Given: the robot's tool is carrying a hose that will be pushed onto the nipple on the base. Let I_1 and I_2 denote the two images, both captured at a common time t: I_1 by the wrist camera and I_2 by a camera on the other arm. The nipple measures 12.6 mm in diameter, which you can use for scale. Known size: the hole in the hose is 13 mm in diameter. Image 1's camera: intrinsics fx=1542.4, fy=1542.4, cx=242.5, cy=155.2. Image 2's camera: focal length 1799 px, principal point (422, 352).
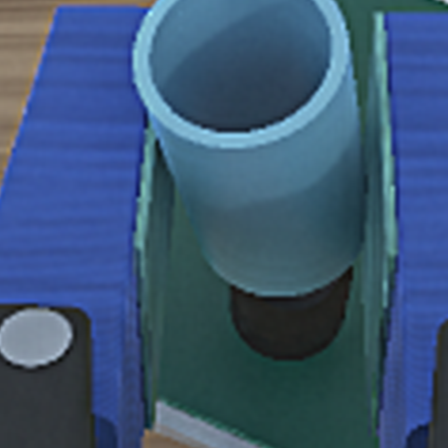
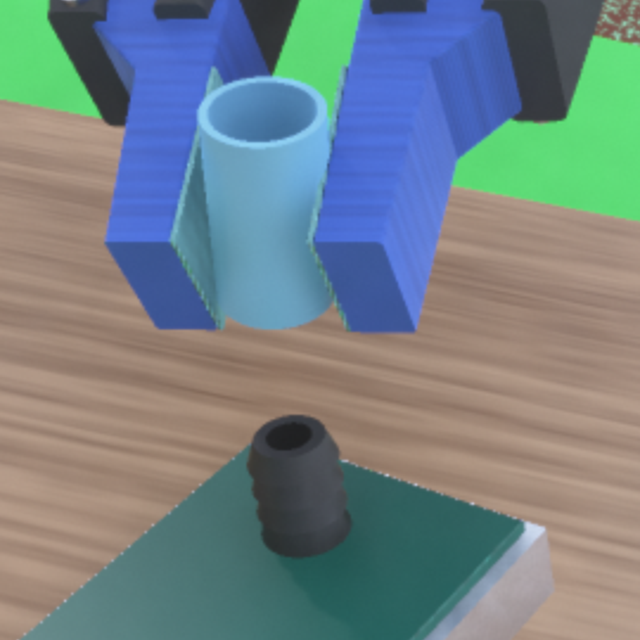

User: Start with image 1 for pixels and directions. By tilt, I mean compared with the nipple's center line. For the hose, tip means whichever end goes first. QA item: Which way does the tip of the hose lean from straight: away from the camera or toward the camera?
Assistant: The tip leans 6° toward the camera.

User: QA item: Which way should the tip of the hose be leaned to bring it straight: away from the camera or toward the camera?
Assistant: The tip should be leaned 6° away from the camera.

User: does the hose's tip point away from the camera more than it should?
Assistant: no

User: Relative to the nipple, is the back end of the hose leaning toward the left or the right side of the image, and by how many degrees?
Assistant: Toward the left side, 8 degrees

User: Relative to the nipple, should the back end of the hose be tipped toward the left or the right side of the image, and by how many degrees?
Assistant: Toward the right side, 8 degrees

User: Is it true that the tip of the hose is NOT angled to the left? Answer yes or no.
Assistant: yes

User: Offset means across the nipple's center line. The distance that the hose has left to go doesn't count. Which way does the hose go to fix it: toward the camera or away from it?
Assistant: Away from the camera, 2.4 mm.

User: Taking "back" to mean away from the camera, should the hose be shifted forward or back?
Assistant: back

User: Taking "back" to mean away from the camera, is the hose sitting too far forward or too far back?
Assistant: too far forward

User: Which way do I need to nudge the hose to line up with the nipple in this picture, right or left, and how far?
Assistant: Right, 1.0 mm
